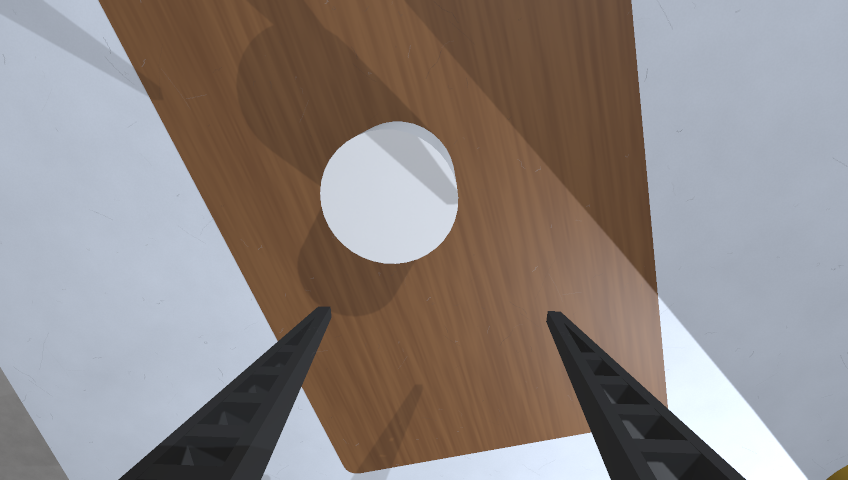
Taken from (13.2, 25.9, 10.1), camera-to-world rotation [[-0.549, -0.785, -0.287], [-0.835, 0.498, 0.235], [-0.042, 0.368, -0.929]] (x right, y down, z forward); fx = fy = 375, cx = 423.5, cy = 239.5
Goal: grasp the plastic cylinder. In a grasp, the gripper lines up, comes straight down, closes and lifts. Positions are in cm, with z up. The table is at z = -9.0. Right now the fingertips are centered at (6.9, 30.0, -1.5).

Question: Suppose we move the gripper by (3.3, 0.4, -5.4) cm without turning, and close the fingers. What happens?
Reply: It's held firmly, and lifts cleanly.
